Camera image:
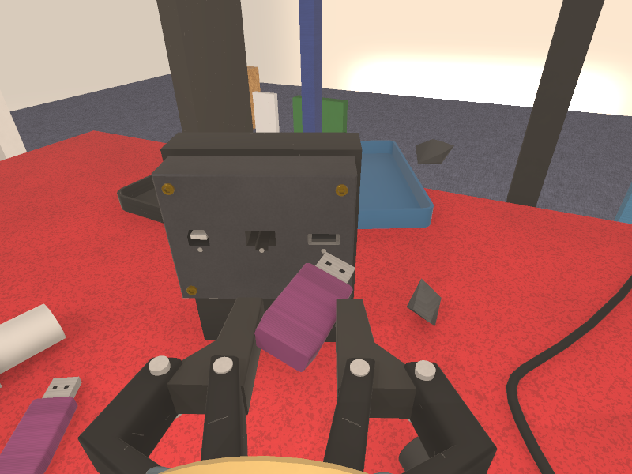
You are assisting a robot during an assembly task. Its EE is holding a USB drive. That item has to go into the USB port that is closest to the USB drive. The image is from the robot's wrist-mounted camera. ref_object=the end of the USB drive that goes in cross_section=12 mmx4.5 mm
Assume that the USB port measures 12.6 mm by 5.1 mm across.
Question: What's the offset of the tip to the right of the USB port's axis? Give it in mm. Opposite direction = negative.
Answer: 5.6
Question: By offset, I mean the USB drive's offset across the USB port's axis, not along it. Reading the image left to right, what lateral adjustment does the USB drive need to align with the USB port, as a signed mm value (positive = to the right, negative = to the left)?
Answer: -5.6 mm
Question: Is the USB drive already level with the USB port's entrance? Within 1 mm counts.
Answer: No
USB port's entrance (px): (323, 239)
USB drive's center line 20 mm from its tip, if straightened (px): (339, 301)
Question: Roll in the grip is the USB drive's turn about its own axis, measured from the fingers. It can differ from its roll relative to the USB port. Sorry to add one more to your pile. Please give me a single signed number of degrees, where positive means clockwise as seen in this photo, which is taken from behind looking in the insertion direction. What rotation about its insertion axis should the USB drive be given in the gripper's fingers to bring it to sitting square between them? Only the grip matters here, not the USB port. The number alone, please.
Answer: -20
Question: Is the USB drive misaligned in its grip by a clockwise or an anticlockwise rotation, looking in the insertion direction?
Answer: Clockwise
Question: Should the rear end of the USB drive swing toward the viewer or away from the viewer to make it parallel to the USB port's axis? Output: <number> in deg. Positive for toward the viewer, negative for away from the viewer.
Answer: -5
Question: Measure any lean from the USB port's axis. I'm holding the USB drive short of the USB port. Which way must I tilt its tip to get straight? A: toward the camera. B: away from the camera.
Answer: A
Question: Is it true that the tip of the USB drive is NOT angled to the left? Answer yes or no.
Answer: yes
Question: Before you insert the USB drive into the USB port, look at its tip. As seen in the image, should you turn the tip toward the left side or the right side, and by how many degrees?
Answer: The left side, 21 degrees
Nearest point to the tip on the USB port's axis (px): (323, 263)
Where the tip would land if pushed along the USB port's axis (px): (337, 239)
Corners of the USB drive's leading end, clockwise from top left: (326, 251), (355, 267), (351, 276), (322, 260)
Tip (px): (338, 264)
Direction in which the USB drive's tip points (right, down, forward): [0.38, -0.44, 0.81]
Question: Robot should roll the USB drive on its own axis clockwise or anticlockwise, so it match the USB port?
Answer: anticlockwise
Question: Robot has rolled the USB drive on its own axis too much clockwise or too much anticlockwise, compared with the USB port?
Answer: clockwise
